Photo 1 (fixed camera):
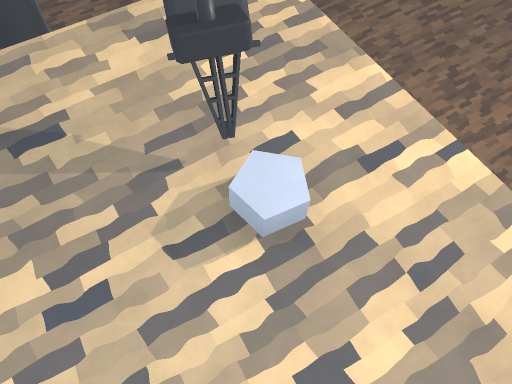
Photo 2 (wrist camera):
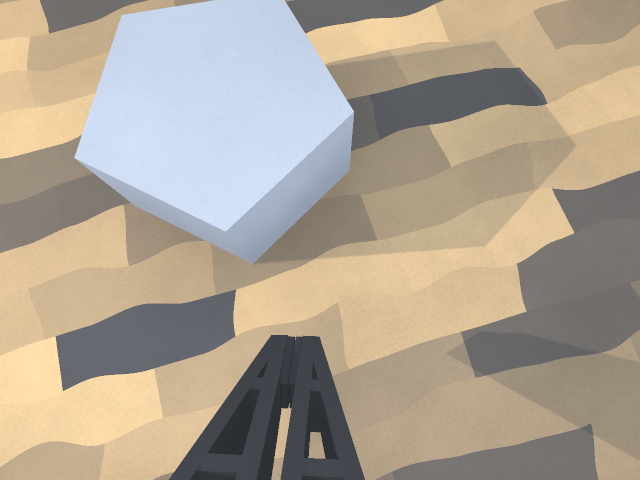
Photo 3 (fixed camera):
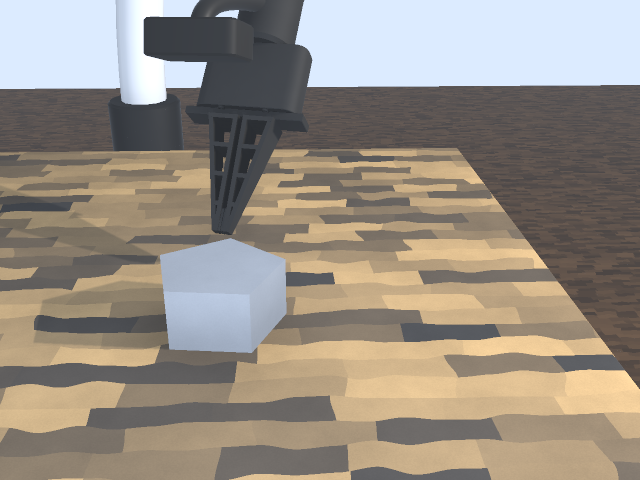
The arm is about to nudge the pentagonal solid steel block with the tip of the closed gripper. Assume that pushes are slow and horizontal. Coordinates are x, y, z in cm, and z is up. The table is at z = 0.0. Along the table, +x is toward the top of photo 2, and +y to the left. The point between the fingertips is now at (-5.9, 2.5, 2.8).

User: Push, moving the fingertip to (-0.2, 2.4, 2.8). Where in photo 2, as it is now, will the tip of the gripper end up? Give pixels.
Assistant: (303, 152)

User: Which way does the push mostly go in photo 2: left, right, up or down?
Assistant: up

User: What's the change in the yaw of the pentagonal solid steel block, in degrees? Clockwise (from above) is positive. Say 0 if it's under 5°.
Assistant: -16

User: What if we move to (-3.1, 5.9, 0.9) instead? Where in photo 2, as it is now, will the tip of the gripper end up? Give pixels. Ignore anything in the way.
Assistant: (198, 259)

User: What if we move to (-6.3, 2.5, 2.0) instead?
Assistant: (297, 362)

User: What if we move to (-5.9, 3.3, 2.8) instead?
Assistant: (266, 348)

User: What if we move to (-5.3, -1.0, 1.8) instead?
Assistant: (421, 325)
